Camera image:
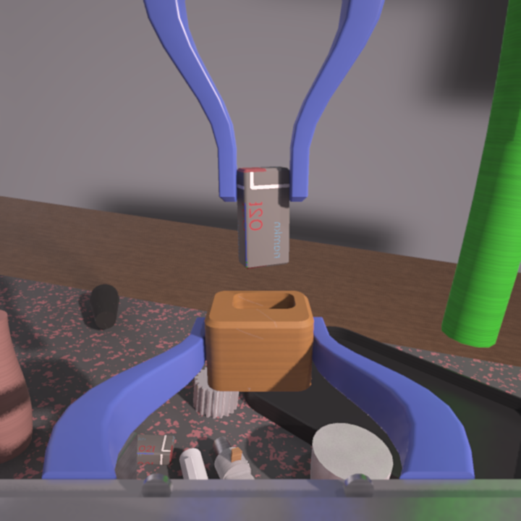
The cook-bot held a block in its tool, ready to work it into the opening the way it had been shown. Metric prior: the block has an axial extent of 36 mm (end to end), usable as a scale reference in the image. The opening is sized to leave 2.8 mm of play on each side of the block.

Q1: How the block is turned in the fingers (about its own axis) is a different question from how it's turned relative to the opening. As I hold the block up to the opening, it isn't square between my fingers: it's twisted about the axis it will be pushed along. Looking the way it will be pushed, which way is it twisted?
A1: Counterclockwise
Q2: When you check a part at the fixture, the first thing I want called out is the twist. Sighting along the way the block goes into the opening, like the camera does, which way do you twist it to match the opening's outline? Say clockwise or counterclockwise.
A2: clockwise
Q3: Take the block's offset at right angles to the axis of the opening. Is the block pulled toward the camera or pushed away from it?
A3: pushed
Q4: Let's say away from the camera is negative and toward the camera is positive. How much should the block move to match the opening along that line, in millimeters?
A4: +7 mm
